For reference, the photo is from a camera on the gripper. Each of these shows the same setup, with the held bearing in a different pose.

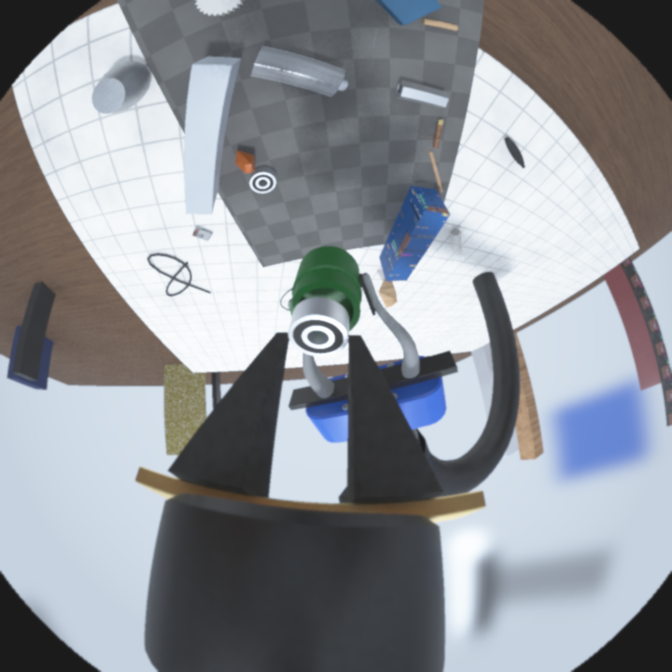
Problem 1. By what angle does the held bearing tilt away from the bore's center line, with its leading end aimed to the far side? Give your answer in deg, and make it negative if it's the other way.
-5

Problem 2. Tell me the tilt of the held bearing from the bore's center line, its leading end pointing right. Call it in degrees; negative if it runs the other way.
+1

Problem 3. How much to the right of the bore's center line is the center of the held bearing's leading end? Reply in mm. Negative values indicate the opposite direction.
-2

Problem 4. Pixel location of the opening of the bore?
(325, 312)

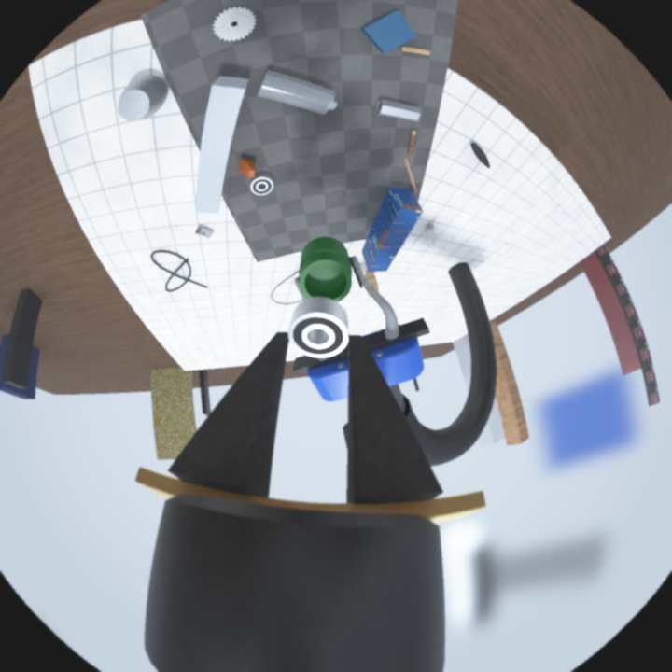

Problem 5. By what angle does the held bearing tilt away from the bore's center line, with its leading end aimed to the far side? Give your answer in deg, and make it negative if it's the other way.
0

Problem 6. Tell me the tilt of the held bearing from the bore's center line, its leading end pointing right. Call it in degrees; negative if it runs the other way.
+4

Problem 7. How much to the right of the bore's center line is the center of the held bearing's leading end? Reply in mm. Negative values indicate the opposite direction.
-4

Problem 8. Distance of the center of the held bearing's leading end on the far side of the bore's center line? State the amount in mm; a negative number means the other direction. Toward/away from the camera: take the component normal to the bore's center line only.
-10

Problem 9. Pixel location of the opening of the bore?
(325, 283)

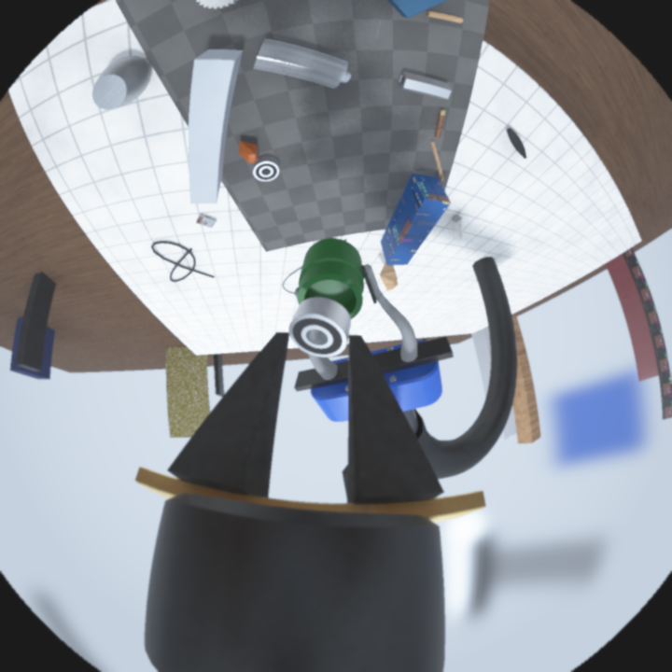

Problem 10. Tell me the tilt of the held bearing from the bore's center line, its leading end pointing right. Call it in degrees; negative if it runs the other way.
+10

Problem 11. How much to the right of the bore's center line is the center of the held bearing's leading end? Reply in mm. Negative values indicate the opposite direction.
-3

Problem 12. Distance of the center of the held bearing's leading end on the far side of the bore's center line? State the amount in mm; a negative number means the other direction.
-3

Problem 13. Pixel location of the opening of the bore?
(330, 301)
